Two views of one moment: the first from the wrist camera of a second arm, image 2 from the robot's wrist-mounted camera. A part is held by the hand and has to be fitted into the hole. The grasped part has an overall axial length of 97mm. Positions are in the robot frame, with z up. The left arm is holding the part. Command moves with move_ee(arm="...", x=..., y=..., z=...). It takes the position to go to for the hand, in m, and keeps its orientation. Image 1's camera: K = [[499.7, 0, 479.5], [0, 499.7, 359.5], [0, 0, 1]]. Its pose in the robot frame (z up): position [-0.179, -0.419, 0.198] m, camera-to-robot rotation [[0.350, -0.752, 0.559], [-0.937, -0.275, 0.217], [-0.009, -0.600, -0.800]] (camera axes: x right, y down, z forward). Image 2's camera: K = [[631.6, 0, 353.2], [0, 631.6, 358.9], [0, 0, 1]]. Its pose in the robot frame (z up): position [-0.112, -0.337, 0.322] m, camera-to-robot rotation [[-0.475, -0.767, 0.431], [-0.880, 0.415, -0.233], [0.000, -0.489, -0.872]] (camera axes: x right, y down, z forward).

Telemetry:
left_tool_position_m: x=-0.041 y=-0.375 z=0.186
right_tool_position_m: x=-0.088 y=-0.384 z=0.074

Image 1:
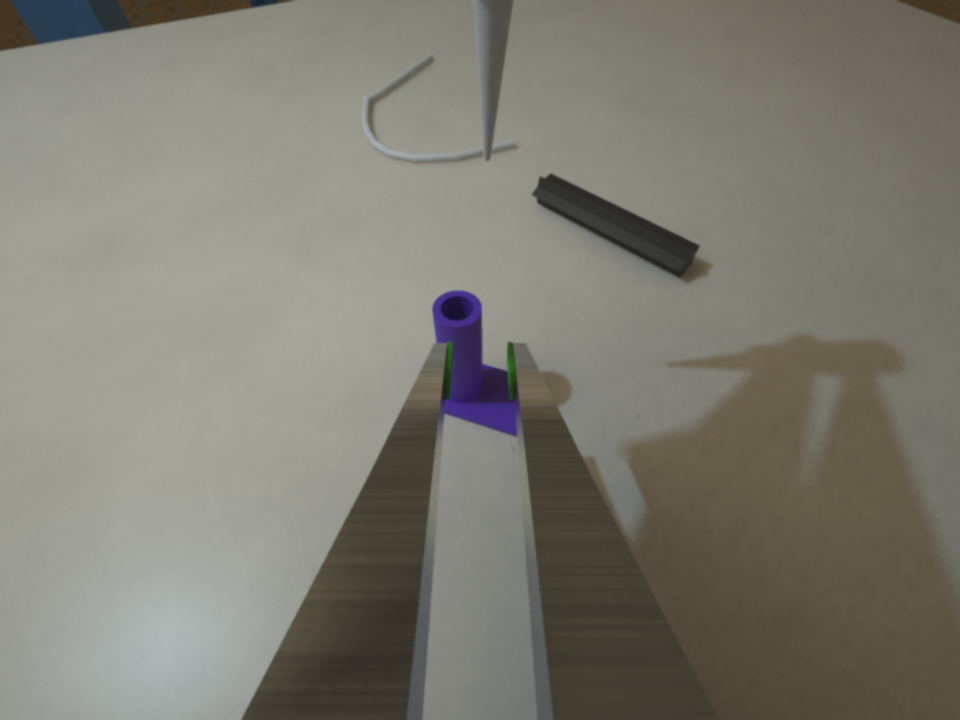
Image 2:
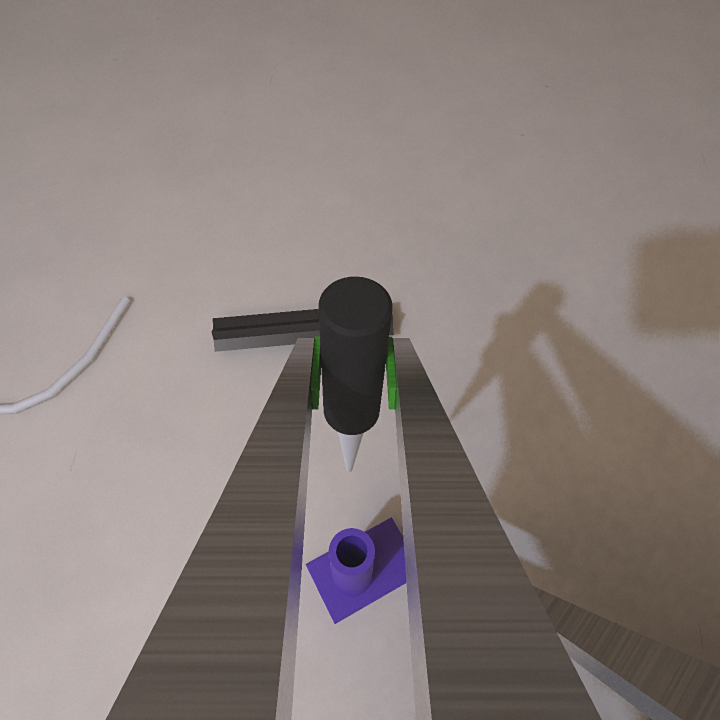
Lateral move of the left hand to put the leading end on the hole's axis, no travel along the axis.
move_ee(arm="left", x=-0.055, y=-0.368, z=0.186)
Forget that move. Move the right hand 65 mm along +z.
move_ee(arm="right", x=-0.088, y=-0.384, z=0.139)
